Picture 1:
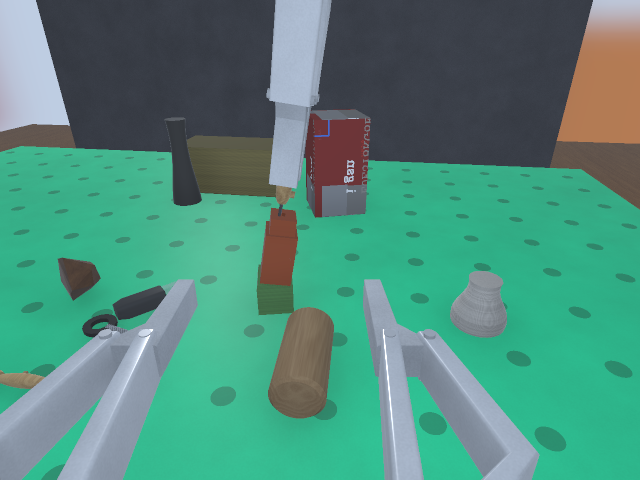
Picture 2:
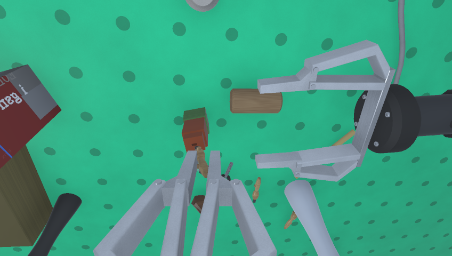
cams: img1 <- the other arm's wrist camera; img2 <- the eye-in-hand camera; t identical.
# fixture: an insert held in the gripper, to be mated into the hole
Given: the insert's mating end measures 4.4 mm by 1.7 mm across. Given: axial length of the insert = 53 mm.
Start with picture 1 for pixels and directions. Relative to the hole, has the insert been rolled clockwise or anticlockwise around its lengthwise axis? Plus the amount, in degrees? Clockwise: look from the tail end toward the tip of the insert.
Can't tell exactly from this view: somewhere between 32° clockwise and 18° anticlockwise. A closer look or another angle would help.
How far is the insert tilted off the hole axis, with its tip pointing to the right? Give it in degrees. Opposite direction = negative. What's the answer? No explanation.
-2
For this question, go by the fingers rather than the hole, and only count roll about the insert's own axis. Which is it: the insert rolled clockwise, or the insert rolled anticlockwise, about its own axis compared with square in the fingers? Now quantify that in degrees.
Hard to tell from this view: somewhere between 18° clockwise and 32° anticlockwise. I'd look again from closer, or from another side.
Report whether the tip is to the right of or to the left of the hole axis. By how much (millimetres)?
Left, 2.5 mm
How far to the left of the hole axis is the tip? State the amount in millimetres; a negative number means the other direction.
2.5
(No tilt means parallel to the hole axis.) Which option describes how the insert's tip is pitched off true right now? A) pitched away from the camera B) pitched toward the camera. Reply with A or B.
A
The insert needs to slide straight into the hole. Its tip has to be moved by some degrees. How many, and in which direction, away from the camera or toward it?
11 degrees, toward the camera.
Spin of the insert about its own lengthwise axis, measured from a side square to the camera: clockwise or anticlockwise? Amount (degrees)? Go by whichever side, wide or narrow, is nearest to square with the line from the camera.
Can't tell exactly from this view: somewhere between 40° clockwise and 25° anticlockwise. I'd look again from closer, or from another side.
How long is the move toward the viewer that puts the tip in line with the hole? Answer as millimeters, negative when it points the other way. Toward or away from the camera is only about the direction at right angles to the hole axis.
-2.1
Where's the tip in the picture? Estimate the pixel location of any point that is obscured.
(279, 214)
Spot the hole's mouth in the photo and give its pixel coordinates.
(283, 214)
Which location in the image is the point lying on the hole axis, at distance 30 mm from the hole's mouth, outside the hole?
(290, 167)
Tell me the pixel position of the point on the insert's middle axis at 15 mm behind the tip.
(283, 193)
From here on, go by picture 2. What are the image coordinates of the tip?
(196, 146)
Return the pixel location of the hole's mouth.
(194, 144)
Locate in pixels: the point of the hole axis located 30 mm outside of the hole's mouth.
(192, 161)
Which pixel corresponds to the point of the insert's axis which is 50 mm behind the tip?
(205, 173)
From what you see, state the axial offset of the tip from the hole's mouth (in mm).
0.6 mm
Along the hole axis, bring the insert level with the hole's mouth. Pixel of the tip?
(196, 146)
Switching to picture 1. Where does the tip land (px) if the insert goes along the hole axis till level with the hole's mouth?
(279, 215)
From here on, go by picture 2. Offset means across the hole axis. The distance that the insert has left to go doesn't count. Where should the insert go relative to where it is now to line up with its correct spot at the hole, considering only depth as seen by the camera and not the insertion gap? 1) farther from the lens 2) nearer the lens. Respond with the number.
2
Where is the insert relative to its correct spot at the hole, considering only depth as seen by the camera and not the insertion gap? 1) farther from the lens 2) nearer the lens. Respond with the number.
1
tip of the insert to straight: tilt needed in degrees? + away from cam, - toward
-4°
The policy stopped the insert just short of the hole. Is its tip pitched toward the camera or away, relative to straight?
Its tip is pitched away from the camera.
